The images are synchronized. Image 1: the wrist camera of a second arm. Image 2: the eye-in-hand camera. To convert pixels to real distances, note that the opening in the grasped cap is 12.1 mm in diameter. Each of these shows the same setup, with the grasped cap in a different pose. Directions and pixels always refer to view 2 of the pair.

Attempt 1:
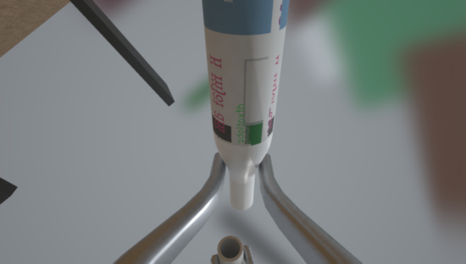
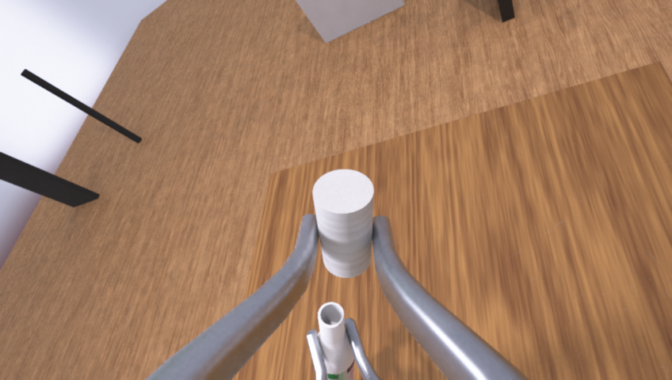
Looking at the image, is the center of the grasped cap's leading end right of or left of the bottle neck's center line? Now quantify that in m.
0.0067 m right
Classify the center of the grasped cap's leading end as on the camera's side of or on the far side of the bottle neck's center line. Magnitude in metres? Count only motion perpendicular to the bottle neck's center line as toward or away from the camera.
0.0007 m to the camera's side
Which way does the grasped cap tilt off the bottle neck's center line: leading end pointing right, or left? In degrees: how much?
2° right
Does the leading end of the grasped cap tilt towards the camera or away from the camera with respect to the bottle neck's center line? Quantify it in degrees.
0°
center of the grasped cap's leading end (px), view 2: [347, 256]
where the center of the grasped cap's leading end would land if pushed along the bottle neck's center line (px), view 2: [347, 315]
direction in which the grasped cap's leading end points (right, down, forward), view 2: [0.05, 0.68, 0.73]
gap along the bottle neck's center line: 0.0453 m

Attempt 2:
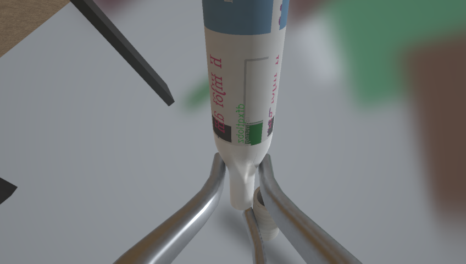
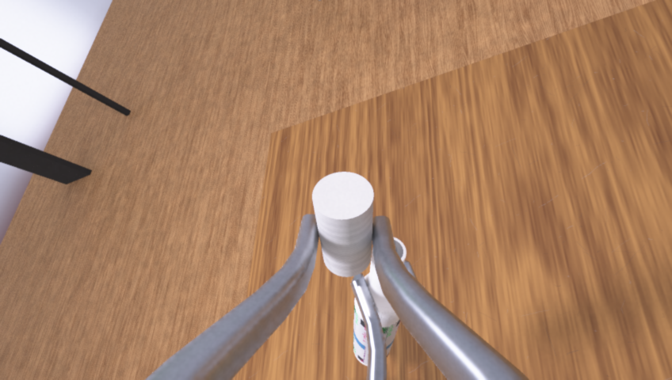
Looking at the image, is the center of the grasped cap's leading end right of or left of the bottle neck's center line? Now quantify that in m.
0.0136 m left
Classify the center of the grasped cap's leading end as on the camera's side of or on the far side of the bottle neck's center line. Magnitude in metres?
0.0035 m to the camera's side
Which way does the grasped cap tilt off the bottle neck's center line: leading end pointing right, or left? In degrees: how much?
2° right
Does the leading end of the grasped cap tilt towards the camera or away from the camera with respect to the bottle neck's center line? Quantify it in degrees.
1° towards
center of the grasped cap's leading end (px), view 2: [347, 255]
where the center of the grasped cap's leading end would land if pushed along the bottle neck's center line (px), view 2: [347, 255]
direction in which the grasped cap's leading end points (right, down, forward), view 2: [0.06, 0.63, 0.77]
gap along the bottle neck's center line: 0.0004 m

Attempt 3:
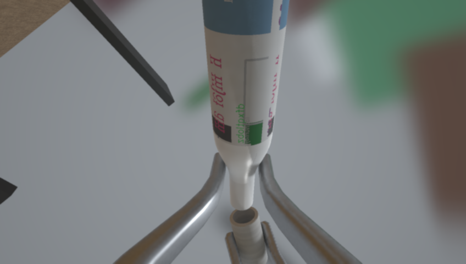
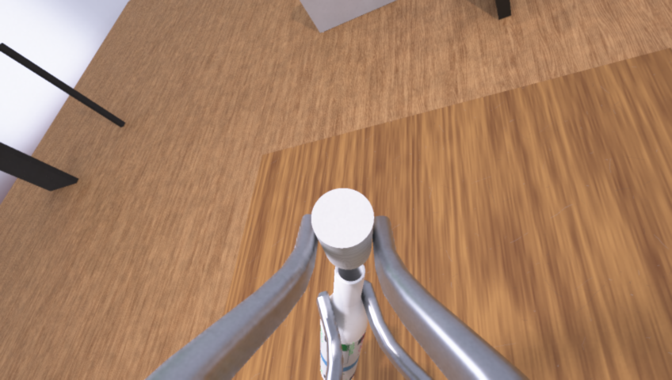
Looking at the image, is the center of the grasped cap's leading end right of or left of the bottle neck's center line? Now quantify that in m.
0.0017 m left
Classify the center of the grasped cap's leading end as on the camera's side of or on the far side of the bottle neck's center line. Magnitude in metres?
0.0003 m to the far side
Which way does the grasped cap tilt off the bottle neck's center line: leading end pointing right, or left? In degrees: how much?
4° right
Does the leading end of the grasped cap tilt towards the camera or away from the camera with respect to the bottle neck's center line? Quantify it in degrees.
21° away
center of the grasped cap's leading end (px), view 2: [348, 246]
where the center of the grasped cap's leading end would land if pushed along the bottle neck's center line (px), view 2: [345, 268]
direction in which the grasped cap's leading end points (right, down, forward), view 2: [0.07, 0.37, 0.93]
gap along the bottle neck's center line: 0.0147 m

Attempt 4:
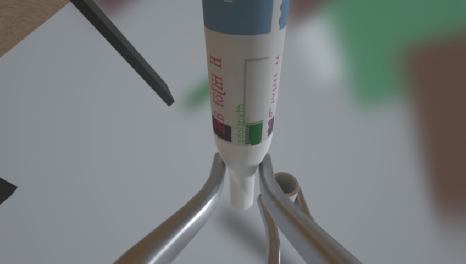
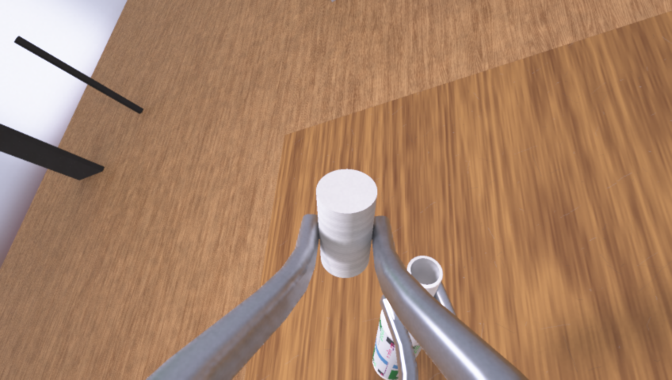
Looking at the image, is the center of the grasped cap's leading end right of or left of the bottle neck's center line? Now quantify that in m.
0.0258 m left
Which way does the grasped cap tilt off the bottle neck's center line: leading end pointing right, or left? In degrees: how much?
1° left
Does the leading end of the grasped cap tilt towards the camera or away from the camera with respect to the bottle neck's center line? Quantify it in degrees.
5° towards
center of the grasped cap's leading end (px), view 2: [345, 256]
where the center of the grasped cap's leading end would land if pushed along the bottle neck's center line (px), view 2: [345, 258]
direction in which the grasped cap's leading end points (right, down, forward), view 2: [0.00, 0.68, 0.73]
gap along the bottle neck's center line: 0.0015 m

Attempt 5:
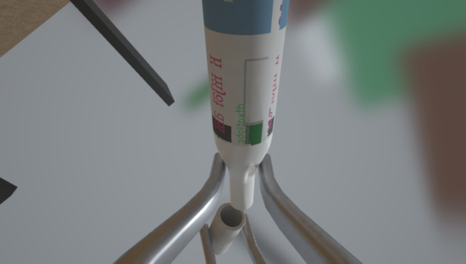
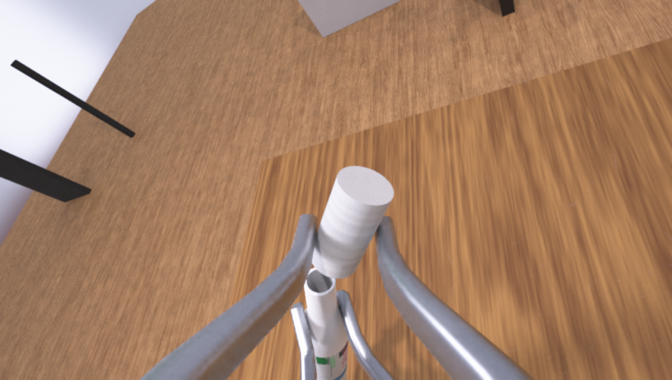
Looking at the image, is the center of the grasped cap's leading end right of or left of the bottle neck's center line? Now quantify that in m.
0.0051 m right
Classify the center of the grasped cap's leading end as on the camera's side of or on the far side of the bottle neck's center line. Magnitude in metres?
0.0005 m to the far side
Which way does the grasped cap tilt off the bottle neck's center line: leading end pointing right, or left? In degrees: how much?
16° left
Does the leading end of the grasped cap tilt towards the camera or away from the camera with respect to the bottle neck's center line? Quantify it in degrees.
6° towards
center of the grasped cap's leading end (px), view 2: [334, 258]
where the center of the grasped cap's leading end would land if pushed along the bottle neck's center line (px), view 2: [334, 278]
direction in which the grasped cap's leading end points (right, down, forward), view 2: [-0.28, 0.73, 0.62]
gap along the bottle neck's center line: 0.0127 m

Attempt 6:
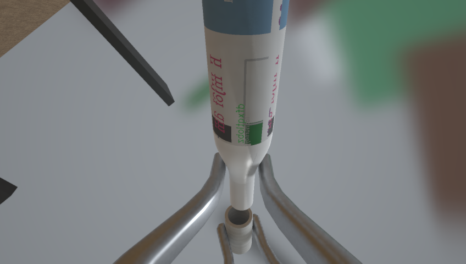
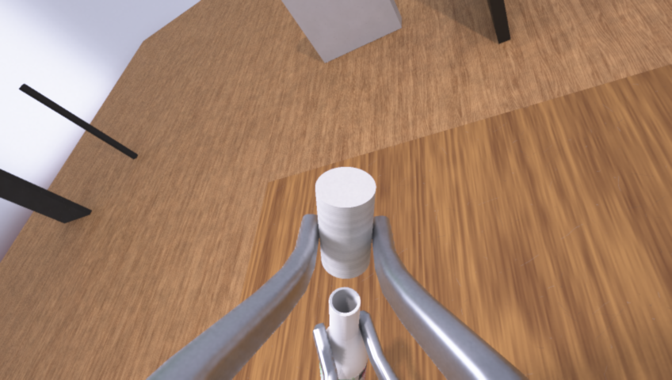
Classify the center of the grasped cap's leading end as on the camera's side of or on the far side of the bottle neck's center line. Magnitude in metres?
0.0043 m to the far side
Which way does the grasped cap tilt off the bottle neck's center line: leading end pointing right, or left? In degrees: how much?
1° right
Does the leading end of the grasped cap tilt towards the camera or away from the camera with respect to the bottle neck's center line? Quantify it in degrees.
0°
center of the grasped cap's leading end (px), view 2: [345, 258]
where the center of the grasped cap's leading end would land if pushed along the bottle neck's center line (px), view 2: [344, 290]
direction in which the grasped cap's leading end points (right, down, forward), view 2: [0.01, 0.72, 0.69]
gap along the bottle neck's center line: 0.0193 m
